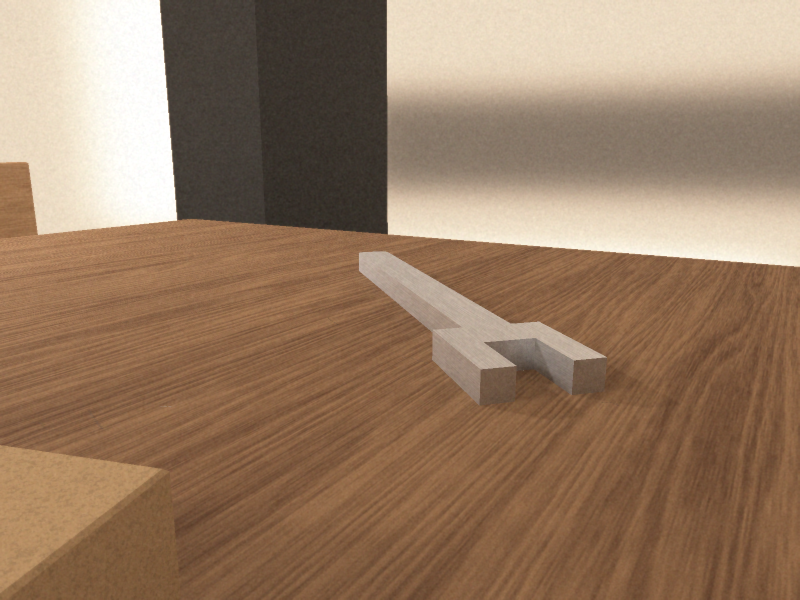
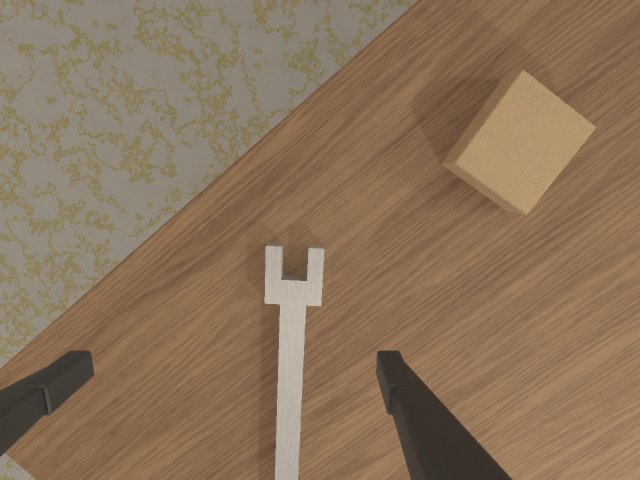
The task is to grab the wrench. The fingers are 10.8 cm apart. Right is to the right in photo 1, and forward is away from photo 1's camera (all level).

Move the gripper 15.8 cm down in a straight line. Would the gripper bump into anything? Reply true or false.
true
